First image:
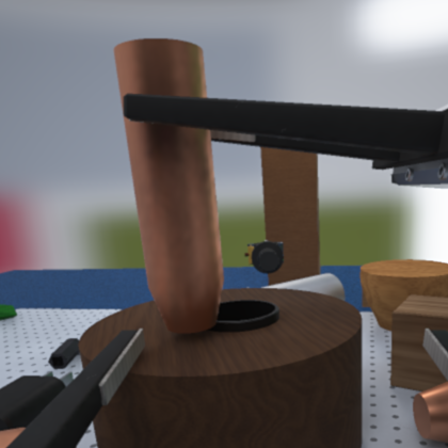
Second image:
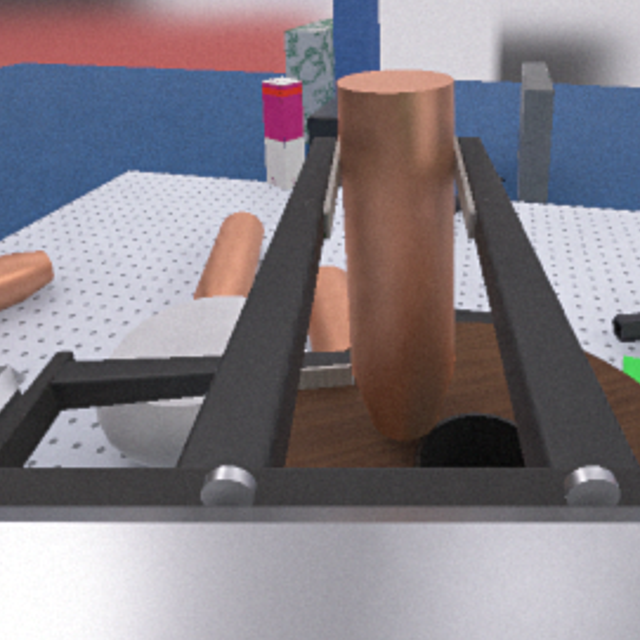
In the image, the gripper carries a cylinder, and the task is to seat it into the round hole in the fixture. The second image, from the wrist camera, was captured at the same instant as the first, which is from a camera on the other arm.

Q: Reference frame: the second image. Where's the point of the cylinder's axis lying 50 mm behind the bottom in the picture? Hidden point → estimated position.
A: (399, 243)
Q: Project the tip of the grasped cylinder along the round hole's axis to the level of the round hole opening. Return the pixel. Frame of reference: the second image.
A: (404, 414)
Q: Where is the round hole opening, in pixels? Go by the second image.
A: (484, 464)
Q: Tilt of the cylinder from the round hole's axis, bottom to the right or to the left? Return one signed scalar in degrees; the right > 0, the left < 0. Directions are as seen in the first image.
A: +0.4
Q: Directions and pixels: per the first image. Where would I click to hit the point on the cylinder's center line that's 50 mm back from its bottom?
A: (175, 187)
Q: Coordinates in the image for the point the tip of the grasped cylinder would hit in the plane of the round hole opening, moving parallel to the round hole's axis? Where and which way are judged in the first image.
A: (191, 325)
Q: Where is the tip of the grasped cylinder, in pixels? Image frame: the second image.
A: (404, 413)
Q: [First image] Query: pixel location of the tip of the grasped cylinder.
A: (191, 324)
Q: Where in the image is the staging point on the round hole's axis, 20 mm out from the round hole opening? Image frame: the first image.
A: (234, 262)
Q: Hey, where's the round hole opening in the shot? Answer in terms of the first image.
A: (238, 309)
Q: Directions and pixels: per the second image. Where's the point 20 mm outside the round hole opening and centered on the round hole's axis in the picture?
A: (488, 393)
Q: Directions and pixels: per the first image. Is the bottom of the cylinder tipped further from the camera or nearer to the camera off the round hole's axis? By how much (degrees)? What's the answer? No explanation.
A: Further, 1.7 deg
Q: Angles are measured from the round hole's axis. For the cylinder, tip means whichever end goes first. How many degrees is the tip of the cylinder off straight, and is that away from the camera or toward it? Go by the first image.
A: 1.7°, away from the camera
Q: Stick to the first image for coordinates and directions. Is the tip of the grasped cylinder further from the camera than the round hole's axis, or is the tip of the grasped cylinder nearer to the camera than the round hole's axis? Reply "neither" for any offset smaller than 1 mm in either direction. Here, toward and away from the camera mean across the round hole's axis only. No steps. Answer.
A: Nearer
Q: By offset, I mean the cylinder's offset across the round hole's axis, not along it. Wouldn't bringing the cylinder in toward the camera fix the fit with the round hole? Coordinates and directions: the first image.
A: No
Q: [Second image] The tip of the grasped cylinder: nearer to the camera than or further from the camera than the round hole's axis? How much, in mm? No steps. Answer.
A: Further, 13.7 mm
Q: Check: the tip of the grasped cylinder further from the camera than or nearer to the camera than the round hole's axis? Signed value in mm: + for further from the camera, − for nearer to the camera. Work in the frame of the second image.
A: +13.7
